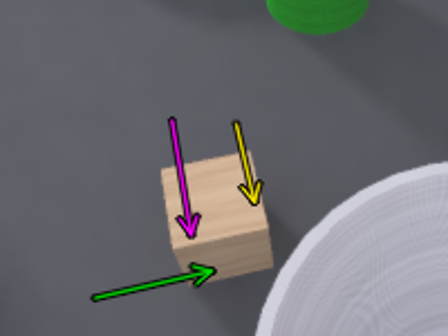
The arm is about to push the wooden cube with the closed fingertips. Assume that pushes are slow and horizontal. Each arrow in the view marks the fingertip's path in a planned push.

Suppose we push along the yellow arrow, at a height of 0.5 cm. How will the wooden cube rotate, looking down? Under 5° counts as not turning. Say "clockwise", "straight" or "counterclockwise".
clockwise
